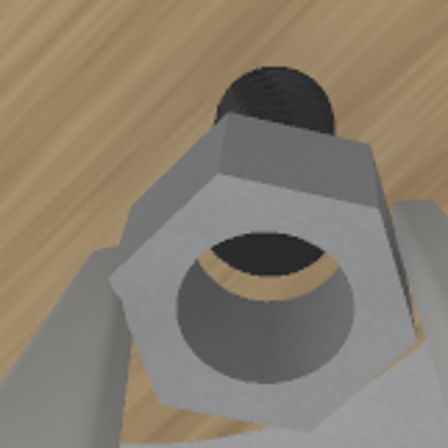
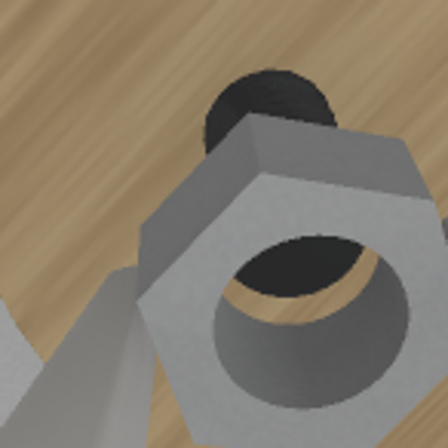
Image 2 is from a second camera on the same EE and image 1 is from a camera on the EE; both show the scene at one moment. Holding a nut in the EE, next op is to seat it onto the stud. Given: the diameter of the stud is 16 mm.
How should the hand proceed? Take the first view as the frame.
It's lined up and straight, so guide it straight on.
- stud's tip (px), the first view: [269, 218]
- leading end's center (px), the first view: [270, 234]
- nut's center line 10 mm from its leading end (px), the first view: [267, 288]
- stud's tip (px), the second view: [293, 231]
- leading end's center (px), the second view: [295, 247]
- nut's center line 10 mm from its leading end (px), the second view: [307, 302]
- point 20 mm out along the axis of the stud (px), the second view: [319, 344]
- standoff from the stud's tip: 3.4 mm
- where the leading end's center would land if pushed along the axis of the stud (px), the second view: [291, 231]
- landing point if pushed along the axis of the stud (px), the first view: [271, 218]
